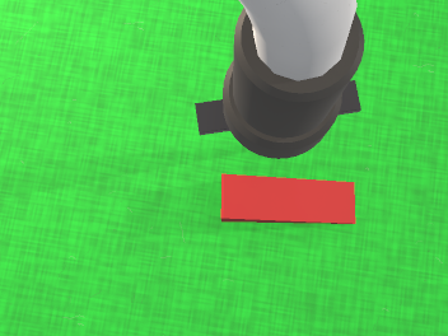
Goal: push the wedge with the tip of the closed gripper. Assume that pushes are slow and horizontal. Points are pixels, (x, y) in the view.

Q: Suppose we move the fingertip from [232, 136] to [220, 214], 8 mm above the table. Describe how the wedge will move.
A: It slides, and turns counterclockwise by about 30° (seen from above).
